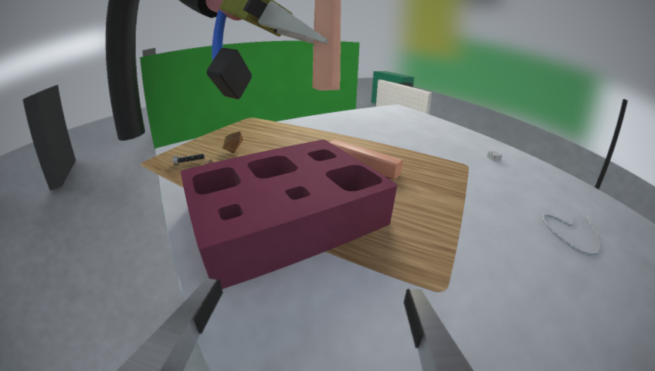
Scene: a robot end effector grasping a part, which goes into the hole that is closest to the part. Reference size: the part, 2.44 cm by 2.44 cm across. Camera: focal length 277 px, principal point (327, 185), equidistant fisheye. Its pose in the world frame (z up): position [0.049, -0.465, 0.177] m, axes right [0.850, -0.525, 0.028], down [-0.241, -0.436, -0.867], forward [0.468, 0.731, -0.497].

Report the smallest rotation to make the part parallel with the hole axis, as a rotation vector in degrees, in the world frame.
[16, -9, 0]
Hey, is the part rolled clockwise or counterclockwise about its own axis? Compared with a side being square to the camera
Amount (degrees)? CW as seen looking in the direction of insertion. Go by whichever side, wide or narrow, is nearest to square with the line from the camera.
Clockwise, 23°
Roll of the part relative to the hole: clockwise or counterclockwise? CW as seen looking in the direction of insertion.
Counterclockwise
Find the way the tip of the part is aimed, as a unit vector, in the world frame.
[-0.16, -0.28, -0.95]
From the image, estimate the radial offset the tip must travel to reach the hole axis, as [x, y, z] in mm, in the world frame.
[-0.6, 4.7, 0.0]
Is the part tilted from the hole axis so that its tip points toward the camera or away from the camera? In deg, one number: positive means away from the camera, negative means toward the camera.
-19
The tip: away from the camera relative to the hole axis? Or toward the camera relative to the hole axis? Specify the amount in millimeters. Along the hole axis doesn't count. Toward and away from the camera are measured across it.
Unclear from this view: probably between 8.0 mm toward and 5.0 mm away. I'd look again from closer, or from another side.
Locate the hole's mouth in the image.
(321, 154)
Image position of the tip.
(326, 88)
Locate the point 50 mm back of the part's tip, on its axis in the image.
(327, 44)
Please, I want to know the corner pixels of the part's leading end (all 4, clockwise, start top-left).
(310, 87), (332, 86), (341, 89), (320, 90)
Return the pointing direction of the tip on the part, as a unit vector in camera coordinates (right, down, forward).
[-0.02, 0.98, 0.19]
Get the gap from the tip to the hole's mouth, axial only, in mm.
79.0 mm
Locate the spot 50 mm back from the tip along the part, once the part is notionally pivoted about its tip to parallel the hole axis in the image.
(327, 41)
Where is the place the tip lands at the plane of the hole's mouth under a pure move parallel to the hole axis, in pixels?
(324, 156)
